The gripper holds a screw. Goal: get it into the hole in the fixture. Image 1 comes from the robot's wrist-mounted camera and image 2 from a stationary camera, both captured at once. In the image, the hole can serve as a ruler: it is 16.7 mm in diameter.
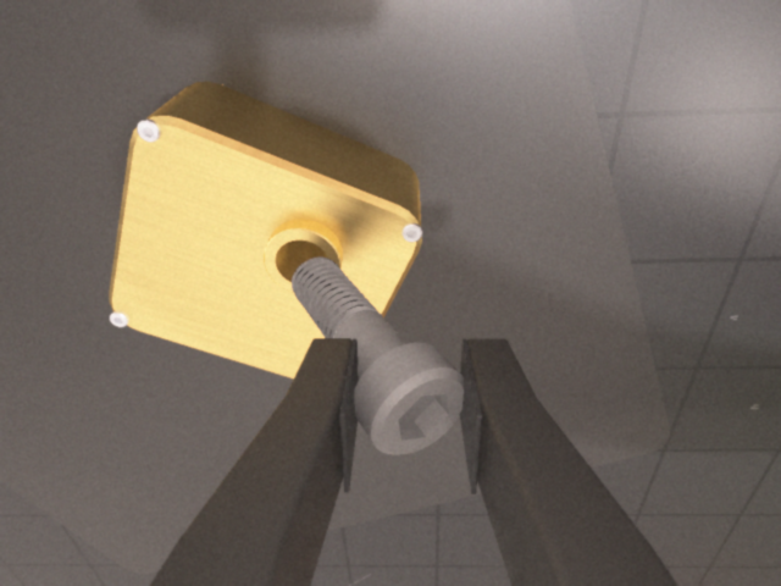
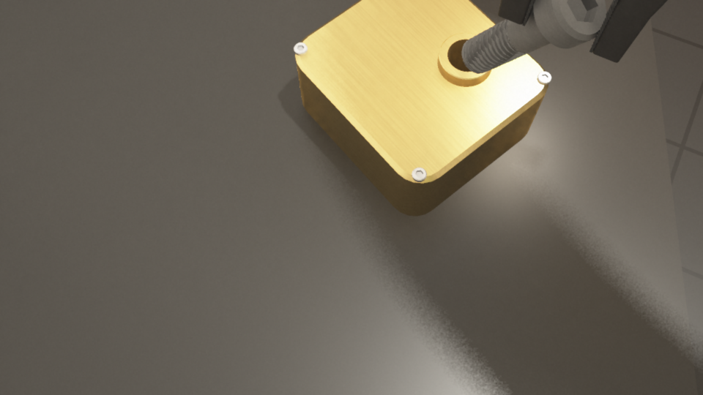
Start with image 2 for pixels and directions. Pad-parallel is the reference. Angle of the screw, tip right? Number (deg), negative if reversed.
-30

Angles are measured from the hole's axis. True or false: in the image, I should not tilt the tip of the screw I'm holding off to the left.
True

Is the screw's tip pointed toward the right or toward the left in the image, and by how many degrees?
Toward the left, 30°

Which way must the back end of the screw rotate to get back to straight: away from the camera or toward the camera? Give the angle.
Away from the camera, 8°

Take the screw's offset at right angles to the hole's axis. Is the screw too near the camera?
Yes

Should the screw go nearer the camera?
No
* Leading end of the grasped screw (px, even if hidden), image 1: x=315, y=279
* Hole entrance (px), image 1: x=302, y=263
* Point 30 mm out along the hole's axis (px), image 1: x=284, y=324
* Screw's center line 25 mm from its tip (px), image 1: x=351, y=324
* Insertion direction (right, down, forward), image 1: [0.02, -0.58, 0.82]
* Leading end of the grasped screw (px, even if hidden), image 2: x=476, y=56
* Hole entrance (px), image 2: x=466, y=55
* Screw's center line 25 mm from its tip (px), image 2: x=514, y=37
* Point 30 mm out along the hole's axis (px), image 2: x=477, y=11
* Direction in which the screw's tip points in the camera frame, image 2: [-0.43, 0.11, 0.89]
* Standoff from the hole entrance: 5 mm
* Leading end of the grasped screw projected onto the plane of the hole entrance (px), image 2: x=474, y=63
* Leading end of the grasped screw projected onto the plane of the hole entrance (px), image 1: x=317, y=269
